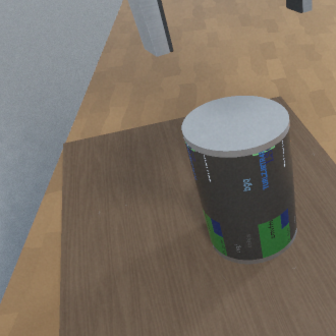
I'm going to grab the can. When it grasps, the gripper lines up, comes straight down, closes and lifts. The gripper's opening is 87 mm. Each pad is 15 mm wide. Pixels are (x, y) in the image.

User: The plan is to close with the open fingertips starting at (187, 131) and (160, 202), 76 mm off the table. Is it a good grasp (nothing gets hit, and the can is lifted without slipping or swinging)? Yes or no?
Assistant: No
